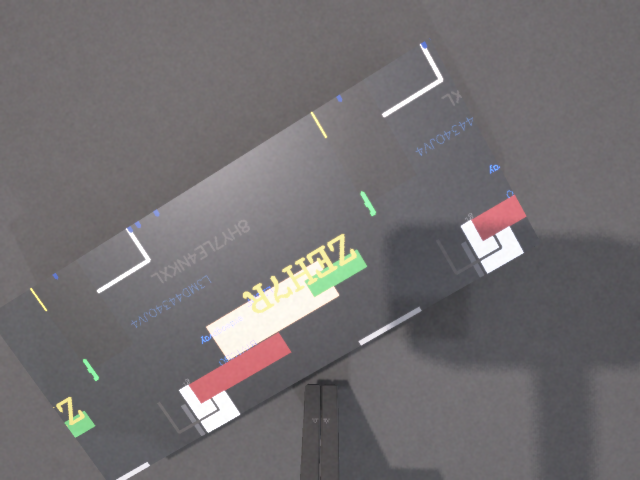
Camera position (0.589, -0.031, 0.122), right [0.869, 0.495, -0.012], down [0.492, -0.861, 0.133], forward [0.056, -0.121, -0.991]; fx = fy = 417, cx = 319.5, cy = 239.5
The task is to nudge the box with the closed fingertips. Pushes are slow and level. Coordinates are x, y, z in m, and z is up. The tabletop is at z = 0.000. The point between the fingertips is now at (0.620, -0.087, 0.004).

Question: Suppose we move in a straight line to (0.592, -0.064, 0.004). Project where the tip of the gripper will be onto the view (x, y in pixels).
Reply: (277, 290)

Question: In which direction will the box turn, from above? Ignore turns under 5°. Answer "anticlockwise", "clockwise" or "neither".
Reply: neither

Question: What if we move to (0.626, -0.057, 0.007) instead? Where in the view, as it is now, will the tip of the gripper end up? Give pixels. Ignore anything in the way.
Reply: (392, 331)
